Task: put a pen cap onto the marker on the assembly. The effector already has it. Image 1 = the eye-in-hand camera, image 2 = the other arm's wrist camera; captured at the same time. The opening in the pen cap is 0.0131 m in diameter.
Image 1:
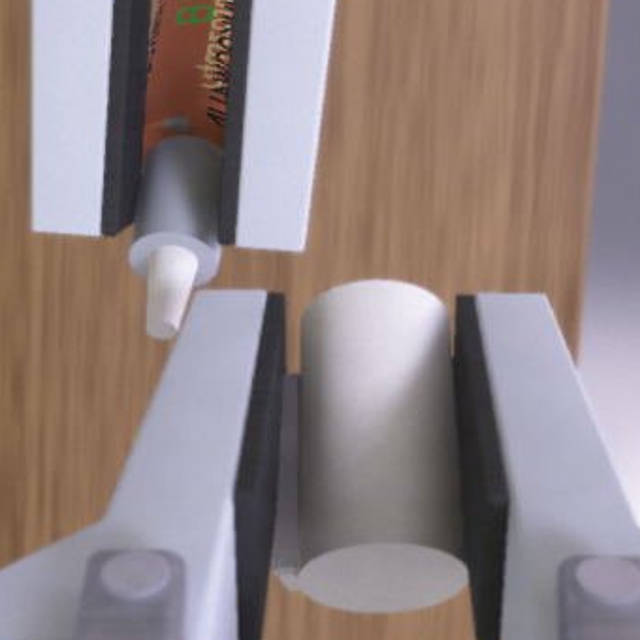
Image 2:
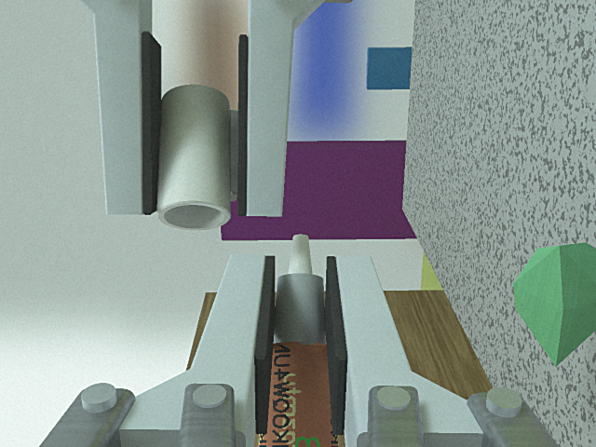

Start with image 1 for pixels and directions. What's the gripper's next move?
Tilt the pen cap's rear end 4° left and 2° to the near side, pivoting on its leading end. Move the pen cap 2.3 cm left and 0.8 cm to the far side. Then guide it straight on.

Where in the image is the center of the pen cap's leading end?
(375, 322)

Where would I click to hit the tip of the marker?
(161, 330)

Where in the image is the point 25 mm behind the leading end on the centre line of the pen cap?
(381, 538)

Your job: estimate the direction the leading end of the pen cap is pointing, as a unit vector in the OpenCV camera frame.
[-0.02, -0.79, 0.61]

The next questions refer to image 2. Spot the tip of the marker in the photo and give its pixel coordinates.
(300, 236)

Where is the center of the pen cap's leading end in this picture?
(194, 217)

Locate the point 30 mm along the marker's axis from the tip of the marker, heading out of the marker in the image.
(301, 121)

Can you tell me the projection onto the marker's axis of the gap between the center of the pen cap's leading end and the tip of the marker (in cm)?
0.2 cm

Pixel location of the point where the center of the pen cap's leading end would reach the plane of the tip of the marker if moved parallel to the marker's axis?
(193, 225)

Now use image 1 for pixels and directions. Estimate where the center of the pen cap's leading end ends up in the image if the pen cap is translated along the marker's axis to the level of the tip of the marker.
(375, 308)

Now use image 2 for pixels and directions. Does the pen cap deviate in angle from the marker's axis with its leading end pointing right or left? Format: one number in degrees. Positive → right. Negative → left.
3

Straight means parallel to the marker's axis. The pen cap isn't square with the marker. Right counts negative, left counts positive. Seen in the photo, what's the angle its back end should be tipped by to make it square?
-3°

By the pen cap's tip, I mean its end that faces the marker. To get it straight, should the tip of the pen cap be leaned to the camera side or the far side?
Lean it 3° to the far side.

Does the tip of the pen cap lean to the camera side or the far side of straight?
It leans to the camera side, by 3°.
